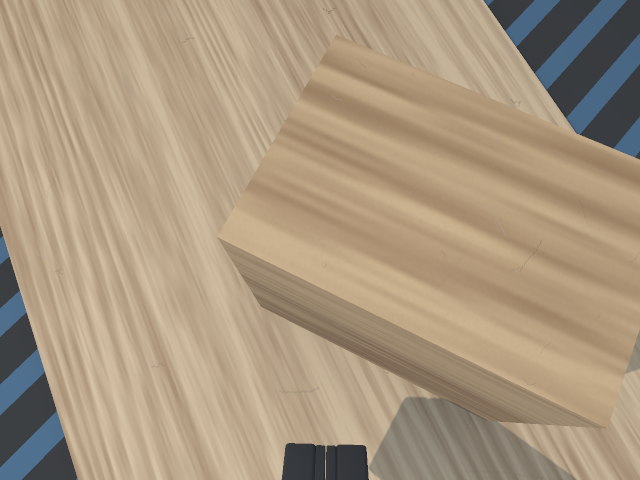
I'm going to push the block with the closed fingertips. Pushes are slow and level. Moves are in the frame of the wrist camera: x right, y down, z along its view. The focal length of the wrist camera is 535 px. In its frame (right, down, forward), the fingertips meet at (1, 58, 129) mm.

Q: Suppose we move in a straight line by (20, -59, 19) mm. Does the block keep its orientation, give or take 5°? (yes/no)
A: no

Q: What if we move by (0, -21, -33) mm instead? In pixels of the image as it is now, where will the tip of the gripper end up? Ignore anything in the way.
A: (327, 443)

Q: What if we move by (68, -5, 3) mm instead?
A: (603, 453)

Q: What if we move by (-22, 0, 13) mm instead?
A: (243, 456)
